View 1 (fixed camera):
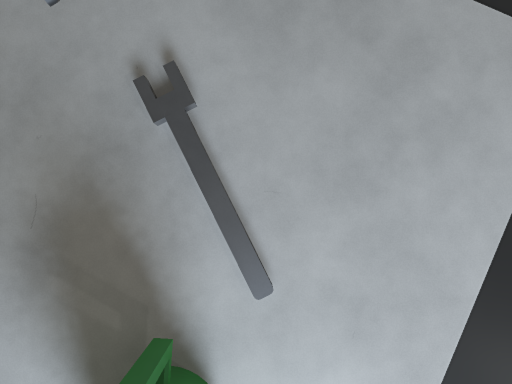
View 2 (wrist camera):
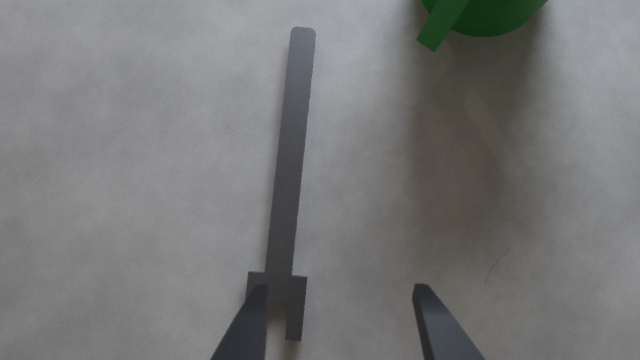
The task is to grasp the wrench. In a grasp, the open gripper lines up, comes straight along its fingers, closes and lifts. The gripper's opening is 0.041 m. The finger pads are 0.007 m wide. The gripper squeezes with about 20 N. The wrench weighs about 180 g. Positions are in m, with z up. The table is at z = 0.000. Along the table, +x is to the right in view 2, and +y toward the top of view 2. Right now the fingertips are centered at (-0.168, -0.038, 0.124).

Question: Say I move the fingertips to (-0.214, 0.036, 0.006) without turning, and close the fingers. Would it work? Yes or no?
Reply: No

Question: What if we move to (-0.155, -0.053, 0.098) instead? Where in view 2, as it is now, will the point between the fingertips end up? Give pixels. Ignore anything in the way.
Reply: (374, 329)
